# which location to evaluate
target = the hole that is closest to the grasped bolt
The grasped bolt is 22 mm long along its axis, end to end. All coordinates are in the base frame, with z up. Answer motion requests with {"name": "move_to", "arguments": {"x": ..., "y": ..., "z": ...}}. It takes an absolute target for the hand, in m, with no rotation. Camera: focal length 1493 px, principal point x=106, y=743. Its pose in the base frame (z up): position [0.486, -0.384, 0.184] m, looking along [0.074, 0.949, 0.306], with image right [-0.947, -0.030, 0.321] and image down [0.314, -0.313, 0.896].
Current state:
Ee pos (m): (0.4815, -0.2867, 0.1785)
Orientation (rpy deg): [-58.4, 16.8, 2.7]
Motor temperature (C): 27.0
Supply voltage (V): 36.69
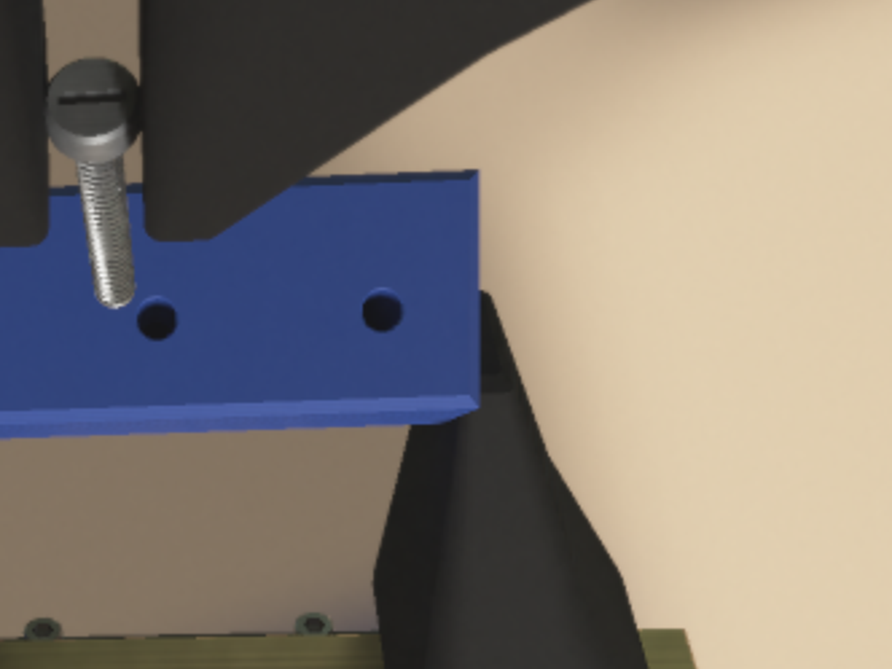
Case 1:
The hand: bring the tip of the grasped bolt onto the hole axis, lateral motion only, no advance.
{"name": "move_to", "arguments": {"x": 0.4785, "y": -0.2868, "z": 0.1790}}
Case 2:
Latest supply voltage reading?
36.69 V
